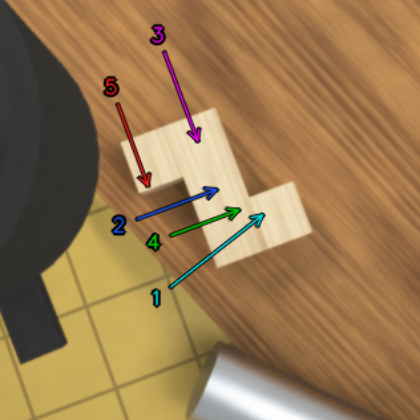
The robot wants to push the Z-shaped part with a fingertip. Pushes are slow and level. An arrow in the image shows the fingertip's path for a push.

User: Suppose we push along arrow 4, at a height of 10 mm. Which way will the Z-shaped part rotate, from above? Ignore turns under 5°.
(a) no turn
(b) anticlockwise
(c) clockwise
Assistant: b
